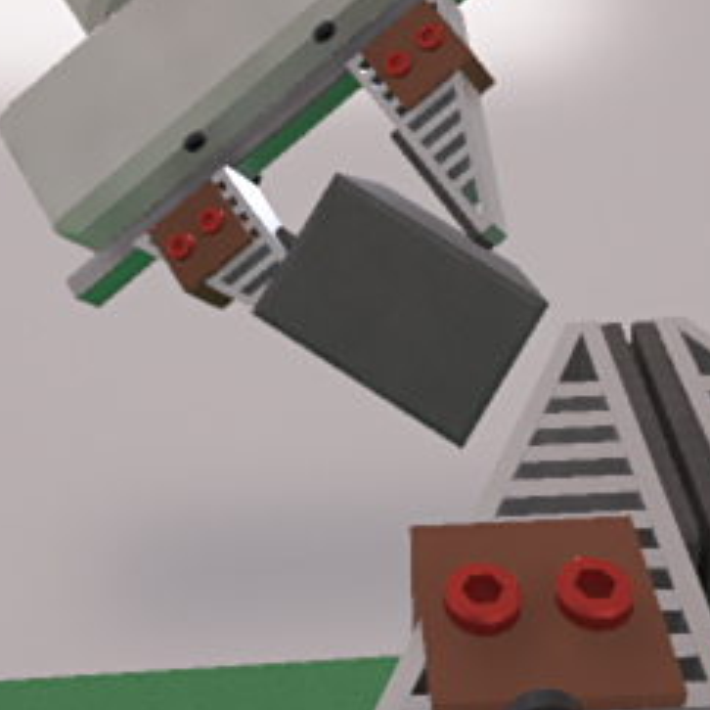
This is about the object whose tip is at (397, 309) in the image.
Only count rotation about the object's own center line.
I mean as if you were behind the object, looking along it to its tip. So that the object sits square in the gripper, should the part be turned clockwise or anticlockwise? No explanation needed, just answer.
anticlockwise

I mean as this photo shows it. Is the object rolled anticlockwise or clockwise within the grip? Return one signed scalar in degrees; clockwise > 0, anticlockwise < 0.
-19.1
